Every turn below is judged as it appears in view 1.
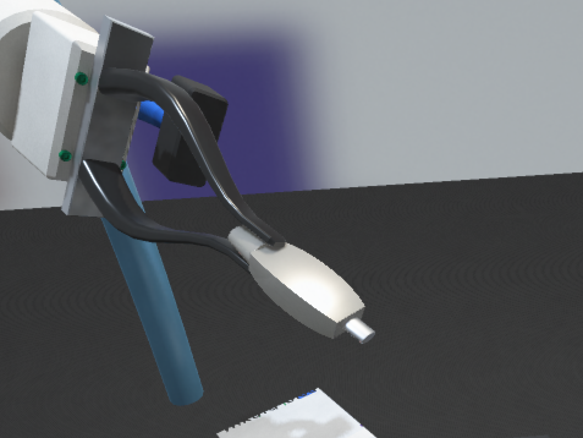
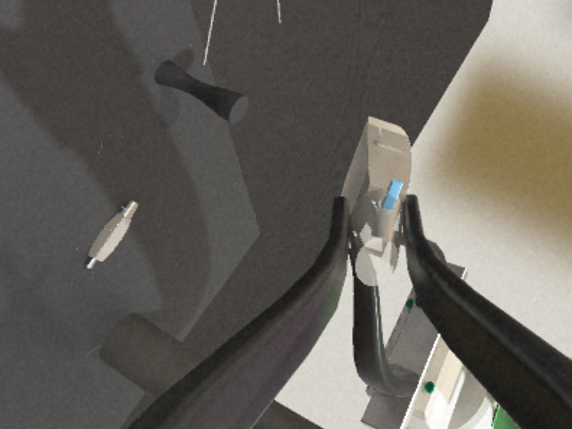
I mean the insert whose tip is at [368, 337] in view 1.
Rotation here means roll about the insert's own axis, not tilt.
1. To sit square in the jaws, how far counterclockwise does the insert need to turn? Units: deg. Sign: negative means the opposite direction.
-21

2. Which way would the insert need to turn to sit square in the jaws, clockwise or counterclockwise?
clockwise
